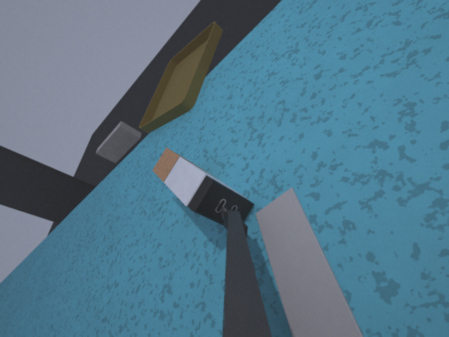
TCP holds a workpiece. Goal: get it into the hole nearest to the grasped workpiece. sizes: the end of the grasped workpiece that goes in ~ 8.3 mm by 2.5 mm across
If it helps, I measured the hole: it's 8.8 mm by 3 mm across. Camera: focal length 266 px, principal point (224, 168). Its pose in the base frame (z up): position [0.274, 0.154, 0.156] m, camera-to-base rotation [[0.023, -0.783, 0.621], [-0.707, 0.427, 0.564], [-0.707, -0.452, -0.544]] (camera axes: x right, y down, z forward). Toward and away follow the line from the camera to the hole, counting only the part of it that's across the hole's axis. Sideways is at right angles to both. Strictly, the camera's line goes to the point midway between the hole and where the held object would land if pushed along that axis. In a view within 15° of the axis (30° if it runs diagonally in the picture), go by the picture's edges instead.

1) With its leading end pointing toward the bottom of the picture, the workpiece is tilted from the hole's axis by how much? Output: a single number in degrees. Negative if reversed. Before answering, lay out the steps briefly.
Leading end at (222, 211)
10 mm back along its center line: (230, 220)
If it were straight, that would be at (230, 217)
The difference has a component of 2.0 px toward the bottom of the picture
At about 1.63 px/mm, that's 2.0 / 1.63 = 1.2 mm
Its back end leans asin(1.2 / 10) = 7° that way, so its leading end points toward the top of the picture
=> -7
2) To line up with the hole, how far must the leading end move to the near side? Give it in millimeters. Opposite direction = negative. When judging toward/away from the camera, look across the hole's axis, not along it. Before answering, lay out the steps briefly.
Leading end at (222, 211), hole at (220, 205)
Gap along the axis ≈ 2.5 mm
Pushed straight in, it lands at (220, 209)
Its miss has a component of 2.7 px to the far side
Scale that way ≈ 1.22 px/mm
Offset = 2.7 / 1.22 = 2.2 mm
=> 2.2
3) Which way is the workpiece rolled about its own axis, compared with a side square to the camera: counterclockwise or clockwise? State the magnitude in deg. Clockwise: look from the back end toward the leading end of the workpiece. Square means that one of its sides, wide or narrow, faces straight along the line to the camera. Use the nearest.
clockwise, 33°
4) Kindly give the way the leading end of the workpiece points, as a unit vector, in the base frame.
[0.80, 0.58, 0.12]
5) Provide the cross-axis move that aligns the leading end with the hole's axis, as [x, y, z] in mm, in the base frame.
[1.6, -1.7, 1.8]
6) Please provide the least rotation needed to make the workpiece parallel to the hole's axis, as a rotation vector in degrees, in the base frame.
[-5, 5, 8]
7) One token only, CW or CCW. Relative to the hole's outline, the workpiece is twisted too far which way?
CCW
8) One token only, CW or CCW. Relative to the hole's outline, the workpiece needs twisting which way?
CW
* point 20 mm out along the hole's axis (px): (236, 218)
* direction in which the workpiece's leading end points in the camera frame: [-0.48, -0.43, 0.76]
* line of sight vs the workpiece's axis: 47°
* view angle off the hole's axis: 37°
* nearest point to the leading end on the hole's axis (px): (222, 207)
